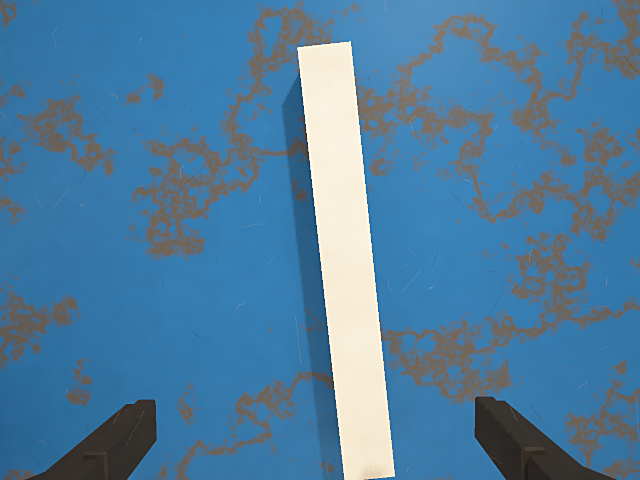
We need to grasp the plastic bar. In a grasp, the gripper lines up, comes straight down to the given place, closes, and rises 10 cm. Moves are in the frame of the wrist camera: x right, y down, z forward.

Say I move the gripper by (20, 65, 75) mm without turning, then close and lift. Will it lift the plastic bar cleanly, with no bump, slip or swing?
Yes
